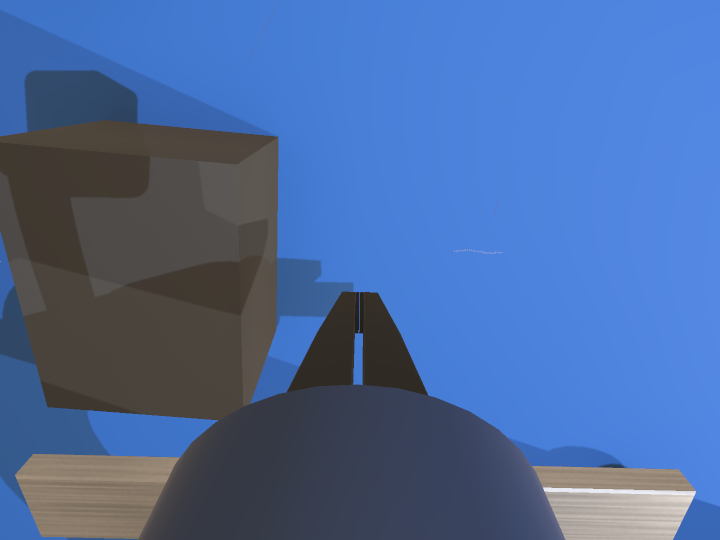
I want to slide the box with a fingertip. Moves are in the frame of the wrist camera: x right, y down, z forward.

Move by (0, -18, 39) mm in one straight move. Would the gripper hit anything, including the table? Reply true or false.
false

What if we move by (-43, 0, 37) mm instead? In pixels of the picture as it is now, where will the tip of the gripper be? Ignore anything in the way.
(271, 294)

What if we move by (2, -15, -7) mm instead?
(365, 261)
